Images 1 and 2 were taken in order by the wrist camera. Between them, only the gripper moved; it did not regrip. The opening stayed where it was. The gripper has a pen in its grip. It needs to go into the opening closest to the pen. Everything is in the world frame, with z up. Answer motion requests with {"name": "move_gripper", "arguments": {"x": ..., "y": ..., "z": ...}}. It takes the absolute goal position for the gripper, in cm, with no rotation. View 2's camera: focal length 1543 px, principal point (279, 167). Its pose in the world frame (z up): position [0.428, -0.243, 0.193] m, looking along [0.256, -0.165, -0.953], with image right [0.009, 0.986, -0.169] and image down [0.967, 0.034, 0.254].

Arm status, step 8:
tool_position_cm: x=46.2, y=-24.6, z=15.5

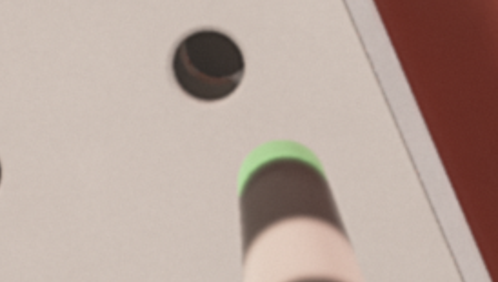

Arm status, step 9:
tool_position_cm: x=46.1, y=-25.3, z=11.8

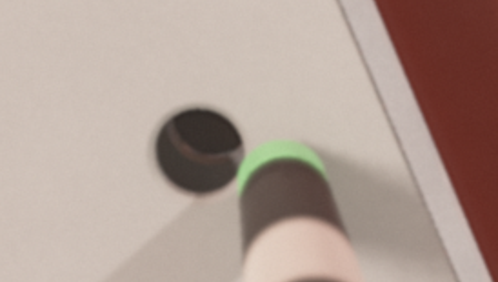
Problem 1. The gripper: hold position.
{"name": "move_gripper", "arguments": {"x": 46.1, "y": -25.3, "z": 11.8}}
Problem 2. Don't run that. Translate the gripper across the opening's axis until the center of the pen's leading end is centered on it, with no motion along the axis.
{"name": "move_gripper", "arguments": {"x": 45.8, "y": -26.1, "z": 11.9}}
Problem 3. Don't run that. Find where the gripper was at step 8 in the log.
x=46.2, y=-24.6, z=15.5
